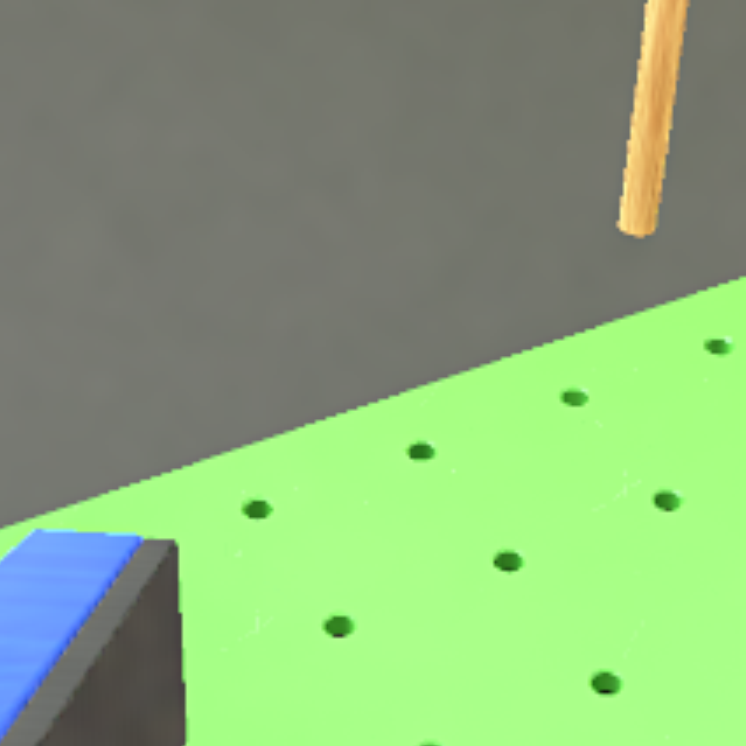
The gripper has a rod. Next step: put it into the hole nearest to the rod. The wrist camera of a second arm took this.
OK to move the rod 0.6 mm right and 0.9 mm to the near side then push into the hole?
No. That move goes the wrong way. Swing the rod's upper end 3.0 deg left and 2.9 deg to the near side, pivoting on its leading end. Move the rod 0.6 mm right and 0.9 mm to the far side. Then push it straight in.

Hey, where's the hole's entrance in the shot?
(606, 682)

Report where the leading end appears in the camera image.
(637, 225)

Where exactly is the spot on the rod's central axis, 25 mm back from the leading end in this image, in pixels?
(664, 27)

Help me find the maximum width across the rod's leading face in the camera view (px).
37 px

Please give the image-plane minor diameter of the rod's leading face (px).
20 px

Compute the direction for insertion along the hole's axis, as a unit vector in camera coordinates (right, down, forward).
[-0.03, 0.66, 0.75]

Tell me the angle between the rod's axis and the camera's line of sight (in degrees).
58.6 deg

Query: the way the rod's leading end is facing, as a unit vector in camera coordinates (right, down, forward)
[-0.08, 0.69, 0.72]

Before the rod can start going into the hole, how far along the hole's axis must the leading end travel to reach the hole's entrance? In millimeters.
82.1 mm

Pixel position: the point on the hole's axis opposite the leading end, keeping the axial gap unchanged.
(642, 221)

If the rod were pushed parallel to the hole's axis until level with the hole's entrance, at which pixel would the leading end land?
(602, 686)

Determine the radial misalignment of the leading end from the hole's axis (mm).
1.1 mm
